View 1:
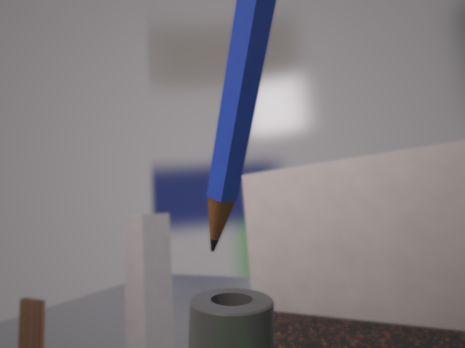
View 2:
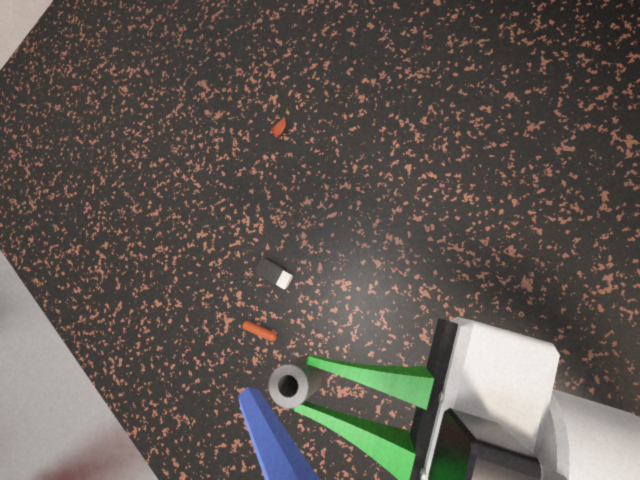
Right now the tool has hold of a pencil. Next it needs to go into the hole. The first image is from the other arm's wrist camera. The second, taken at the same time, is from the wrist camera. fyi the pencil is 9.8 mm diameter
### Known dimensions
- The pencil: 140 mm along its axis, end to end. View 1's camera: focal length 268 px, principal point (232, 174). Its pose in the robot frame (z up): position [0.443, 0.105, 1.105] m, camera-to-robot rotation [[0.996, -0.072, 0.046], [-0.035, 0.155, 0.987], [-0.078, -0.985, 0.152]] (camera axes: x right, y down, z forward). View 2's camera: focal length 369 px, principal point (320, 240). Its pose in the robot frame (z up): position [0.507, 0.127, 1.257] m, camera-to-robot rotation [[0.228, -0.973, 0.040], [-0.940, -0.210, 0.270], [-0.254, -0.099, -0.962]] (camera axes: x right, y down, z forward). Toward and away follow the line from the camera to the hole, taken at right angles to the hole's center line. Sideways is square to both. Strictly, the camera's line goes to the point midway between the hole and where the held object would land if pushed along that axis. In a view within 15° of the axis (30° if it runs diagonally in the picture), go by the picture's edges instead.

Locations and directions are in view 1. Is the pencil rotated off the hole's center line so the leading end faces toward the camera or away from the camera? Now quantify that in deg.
Away, 28°

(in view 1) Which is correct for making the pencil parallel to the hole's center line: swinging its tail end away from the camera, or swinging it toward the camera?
Away

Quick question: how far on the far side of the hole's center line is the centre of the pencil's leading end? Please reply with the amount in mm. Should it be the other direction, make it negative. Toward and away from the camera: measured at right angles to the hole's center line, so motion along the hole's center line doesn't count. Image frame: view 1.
17

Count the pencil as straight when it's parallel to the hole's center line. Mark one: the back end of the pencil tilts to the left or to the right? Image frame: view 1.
right

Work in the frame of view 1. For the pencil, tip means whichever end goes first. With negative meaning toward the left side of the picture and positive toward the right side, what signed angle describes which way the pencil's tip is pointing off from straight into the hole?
-9°
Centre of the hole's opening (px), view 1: (231, 298)
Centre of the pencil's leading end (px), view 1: (212, 250)
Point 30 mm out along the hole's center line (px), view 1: (232, 176)
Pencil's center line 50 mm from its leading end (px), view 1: (242, 82)
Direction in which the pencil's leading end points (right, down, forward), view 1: [-0.17, 0.93, 0.33]
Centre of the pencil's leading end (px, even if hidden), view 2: (245, 390)
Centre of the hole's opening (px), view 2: (288, 386)
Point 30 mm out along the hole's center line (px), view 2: (264, 401)
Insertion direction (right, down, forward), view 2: [0.23, 0.18, 0.96]
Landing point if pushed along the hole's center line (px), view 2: (253, 386)
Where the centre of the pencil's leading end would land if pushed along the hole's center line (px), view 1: (212, 281)
